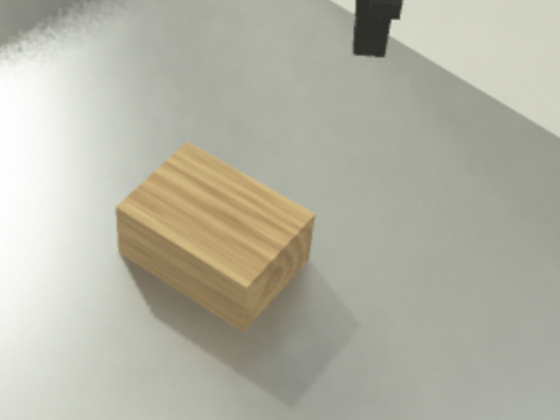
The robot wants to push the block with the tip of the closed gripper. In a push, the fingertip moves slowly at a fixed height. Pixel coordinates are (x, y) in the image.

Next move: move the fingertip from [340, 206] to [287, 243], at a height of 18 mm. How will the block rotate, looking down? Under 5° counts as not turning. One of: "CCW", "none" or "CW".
CW
